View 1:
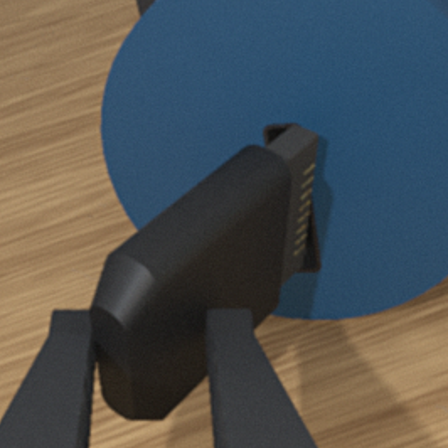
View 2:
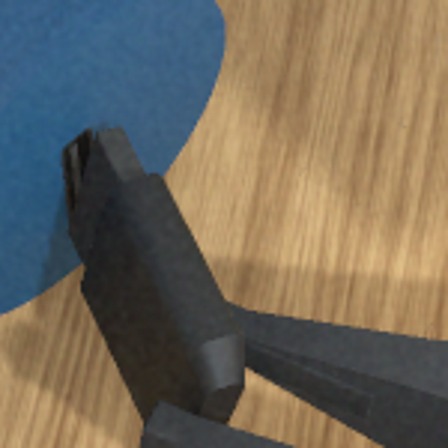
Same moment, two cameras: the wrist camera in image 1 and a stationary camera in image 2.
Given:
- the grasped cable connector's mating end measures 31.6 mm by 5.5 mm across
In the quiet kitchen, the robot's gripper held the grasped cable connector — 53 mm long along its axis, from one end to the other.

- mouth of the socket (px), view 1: (293, 202)
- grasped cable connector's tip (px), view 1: (298, 200)
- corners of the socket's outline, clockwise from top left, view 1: (266, 128), (297, 126), (318, 269), (290, 269)
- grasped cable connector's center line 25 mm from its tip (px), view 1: (218, 271)
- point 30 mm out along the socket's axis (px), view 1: (255, 300)
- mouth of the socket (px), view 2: (80, 183)
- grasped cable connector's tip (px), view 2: (93, 180)
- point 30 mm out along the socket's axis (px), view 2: (196, 288)
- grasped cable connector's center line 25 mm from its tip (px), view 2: (148, 291)
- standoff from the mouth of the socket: 2.0 mm
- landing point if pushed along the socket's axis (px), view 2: (86, 173)
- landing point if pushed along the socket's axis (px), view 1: (300, 194)
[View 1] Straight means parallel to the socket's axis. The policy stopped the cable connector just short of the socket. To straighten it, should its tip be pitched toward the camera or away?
Its tip should be pitched away from the camera.
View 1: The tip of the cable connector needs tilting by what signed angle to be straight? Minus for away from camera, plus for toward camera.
-8°
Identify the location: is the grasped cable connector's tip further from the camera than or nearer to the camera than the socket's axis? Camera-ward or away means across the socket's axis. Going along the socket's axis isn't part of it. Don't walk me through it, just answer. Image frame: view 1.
nearer
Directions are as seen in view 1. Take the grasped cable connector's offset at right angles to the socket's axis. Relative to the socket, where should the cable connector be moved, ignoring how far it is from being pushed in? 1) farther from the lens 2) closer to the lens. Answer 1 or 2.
1
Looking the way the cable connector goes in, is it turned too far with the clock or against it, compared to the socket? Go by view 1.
With it
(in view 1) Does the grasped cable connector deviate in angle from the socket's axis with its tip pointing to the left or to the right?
right
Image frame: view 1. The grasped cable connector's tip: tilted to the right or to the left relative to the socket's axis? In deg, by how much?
19 degrees right
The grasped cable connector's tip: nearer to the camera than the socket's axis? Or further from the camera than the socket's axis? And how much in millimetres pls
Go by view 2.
1.3 mm nearer
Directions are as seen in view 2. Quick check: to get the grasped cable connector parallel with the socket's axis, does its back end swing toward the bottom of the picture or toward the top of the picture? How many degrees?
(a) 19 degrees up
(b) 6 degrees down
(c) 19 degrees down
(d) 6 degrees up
a
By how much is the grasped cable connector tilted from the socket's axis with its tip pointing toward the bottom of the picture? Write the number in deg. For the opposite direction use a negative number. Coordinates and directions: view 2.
-19
